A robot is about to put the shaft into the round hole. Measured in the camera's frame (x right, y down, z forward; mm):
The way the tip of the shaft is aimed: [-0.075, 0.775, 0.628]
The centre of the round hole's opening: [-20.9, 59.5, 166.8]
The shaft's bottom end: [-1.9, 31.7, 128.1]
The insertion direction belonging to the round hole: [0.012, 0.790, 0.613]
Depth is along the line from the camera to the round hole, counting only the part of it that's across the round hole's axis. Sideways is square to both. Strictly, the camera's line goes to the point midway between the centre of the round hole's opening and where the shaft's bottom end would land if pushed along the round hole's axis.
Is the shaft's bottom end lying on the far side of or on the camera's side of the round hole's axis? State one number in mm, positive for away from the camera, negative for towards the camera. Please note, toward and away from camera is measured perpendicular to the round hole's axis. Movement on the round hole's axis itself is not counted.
-16.2
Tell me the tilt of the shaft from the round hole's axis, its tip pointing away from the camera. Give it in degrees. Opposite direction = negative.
1.9
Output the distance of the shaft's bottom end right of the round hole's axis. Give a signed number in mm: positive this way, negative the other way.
17.5
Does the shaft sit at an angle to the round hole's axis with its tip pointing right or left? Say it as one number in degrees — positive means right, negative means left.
-4.8
